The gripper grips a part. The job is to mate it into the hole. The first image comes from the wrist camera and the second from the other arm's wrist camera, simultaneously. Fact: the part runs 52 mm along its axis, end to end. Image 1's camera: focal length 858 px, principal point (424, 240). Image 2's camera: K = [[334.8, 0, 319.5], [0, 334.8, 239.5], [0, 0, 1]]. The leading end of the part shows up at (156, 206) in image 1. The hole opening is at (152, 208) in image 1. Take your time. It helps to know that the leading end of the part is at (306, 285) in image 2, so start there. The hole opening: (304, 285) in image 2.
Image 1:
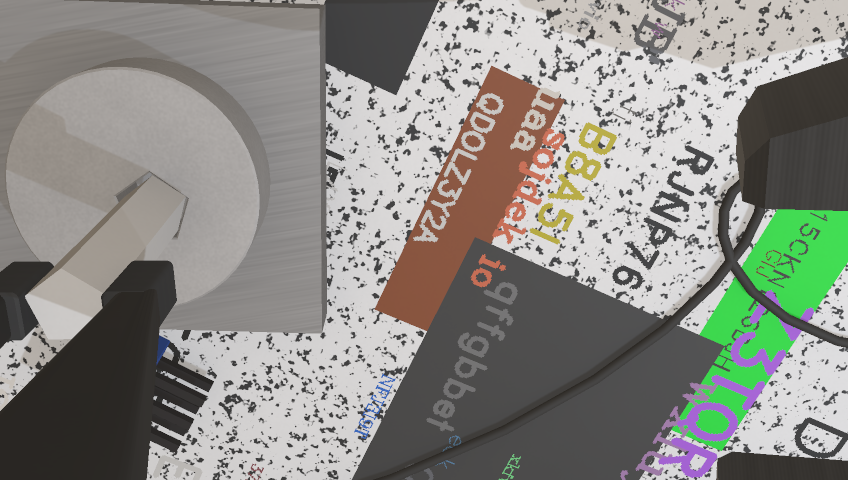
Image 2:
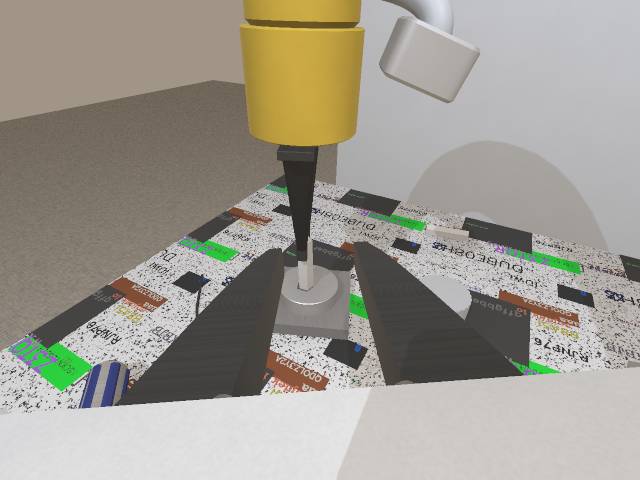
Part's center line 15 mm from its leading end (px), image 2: (305, 273)

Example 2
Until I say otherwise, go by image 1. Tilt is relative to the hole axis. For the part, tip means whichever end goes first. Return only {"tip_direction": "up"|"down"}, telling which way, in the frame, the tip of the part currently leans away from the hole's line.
{"tip_direction": "up"}

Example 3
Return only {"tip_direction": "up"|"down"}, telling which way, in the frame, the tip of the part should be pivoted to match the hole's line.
{"tip_direction": "down"}

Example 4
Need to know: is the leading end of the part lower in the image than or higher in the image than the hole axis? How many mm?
1 mm higher

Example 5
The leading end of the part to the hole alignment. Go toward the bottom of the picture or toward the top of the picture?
Down
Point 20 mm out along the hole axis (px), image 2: (304, 269)

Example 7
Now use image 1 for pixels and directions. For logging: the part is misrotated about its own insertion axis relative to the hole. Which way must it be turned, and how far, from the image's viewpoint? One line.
clockwise 2 degrees

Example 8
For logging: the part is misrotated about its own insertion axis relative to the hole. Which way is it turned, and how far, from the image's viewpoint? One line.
counterclockwise 2 degrees
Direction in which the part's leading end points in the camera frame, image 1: [-0.01, -0.36, 0.93]
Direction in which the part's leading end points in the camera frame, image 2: [0.01, 0.82, 0.57]
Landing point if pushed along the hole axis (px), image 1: (158, 203)
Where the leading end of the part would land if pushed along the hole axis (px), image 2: (306, 286)
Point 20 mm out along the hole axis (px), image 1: (123, 238)
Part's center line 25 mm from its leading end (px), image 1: (120, 247)

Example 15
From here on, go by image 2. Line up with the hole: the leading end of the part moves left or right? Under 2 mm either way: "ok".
ok

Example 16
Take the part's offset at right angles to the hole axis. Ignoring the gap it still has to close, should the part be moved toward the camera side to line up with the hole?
No

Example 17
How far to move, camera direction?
2 mm away from the camera.
